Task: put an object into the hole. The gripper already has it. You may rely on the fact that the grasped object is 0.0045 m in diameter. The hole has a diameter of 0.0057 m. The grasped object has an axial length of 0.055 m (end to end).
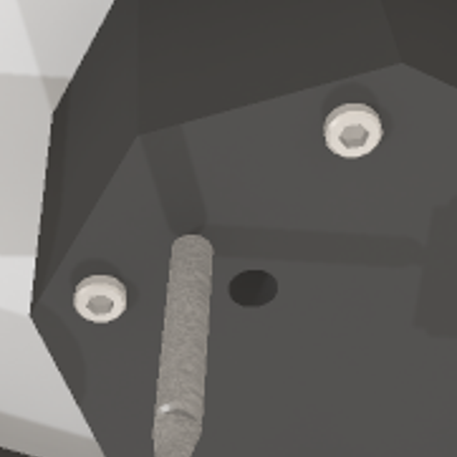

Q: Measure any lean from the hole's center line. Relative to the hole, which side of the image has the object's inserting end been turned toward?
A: Right

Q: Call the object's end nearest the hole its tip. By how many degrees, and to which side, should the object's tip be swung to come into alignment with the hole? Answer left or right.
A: 5 degrees, left

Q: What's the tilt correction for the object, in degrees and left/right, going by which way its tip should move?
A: 5° left

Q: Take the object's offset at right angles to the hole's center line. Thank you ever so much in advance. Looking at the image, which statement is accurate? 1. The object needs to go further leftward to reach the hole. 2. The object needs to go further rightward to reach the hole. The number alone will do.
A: 2

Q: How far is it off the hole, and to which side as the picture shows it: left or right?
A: 6.3 mm to the left

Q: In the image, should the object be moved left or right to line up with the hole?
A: Right

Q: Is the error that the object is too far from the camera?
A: No

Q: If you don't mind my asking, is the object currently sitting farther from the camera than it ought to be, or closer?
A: closer

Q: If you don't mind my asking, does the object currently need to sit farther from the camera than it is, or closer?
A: farther
